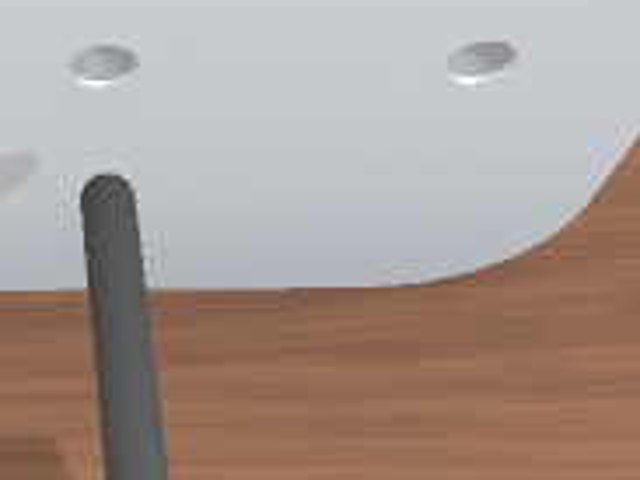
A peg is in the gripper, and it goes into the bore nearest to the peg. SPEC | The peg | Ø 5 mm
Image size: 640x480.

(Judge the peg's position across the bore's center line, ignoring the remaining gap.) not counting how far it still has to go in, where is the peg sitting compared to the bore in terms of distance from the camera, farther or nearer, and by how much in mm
farther, 7.1 mm
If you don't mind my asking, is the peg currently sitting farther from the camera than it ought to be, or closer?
farther
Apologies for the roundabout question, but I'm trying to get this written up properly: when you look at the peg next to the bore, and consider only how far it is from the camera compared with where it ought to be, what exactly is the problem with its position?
It's too far from the camera
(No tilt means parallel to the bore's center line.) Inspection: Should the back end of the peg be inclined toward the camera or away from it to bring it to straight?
The back end should be inclined 4° away from the camera.
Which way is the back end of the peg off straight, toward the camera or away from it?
Toward the camera, by 4°.
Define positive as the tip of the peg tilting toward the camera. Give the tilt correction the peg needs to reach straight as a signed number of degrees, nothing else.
4
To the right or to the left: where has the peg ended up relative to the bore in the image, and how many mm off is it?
To the left, 0.7 mm
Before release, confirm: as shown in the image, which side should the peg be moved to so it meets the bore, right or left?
Right
